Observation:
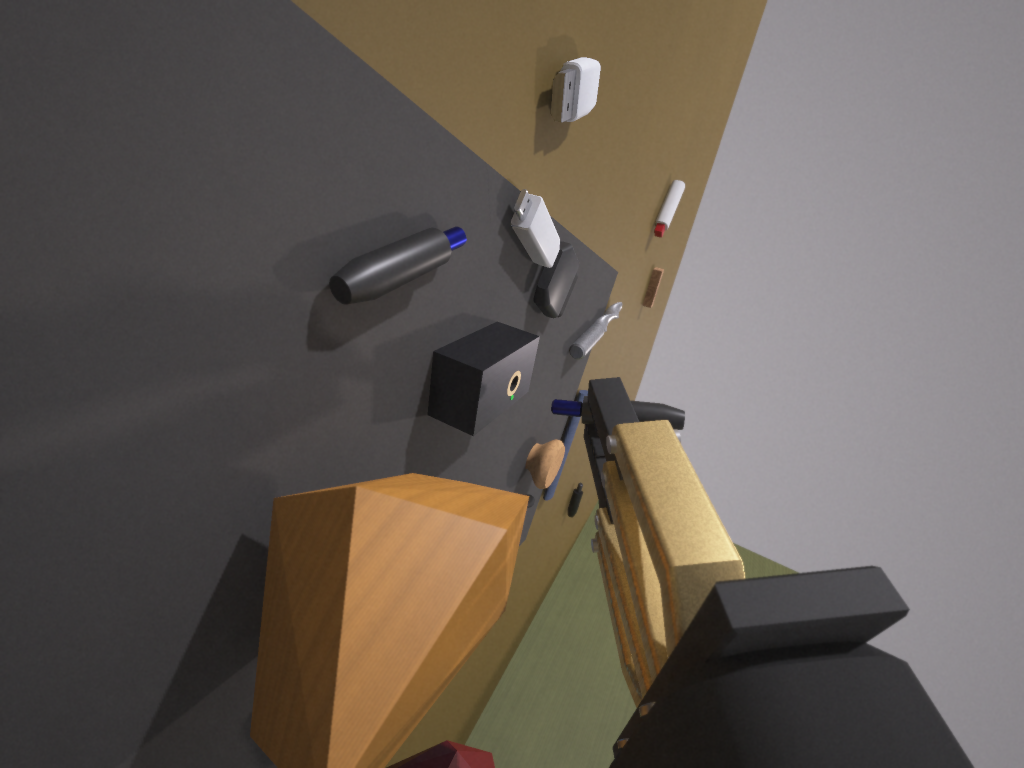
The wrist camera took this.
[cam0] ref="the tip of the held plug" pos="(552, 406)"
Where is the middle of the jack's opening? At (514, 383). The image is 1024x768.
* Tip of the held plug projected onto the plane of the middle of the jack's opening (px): (511, 390)
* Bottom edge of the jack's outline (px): (510, 391)
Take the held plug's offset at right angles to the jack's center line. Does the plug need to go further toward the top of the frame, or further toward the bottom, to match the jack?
Further toward the top
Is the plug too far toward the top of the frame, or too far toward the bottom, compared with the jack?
Too far toward the bottom
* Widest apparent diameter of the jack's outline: 17 px
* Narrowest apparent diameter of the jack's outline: 6 px
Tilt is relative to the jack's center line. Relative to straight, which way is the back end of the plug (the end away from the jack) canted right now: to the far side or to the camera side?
Far side
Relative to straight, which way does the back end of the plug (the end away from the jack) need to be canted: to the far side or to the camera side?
Camera side
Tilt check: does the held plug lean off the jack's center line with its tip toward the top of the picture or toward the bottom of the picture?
Down
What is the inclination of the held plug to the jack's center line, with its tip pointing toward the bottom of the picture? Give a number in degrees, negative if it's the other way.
16.0
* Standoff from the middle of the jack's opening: 16.6 mm
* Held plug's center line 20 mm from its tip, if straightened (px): (604, 427)
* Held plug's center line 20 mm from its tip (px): (609, 412)
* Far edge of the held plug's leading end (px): (552, 406)
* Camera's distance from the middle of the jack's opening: 16.6 cm
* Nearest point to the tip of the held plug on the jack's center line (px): (554, 399)
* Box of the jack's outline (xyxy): [509, 375, 518, 391]
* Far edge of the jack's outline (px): (516, 384)
